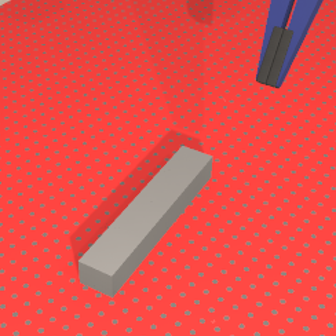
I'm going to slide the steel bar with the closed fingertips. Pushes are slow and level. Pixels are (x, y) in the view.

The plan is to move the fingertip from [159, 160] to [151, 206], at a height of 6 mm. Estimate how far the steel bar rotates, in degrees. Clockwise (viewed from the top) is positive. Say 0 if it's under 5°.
13
